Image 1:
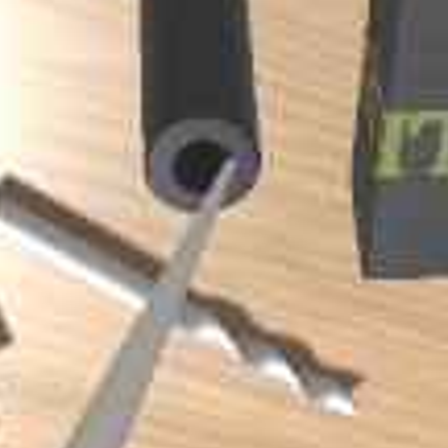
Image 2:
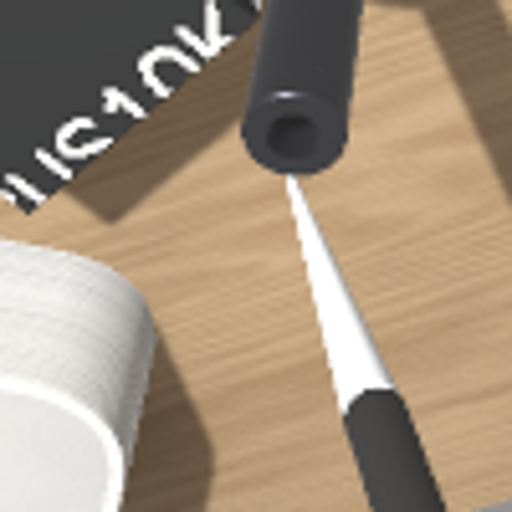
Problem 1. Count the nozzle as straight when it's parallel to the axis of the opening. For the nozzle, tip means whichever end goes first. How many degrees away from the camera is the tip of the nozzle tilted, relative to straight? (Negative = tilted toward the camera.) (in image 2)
16°

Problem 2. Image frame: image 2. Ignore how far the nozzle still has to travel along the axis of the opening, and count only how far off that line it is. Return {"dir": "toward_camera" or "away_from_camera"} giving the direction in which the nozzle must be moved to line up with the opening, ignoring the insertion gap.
{"dir": "toward_camera"}

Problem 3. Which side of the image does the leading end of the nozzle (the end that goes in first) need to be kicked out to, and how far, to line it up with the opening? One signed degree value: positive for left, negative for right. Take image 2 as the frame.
-12°

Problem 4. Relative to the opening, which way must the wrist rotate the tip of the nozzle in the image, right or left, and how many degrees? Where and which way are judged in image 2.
Right, 12 degrees
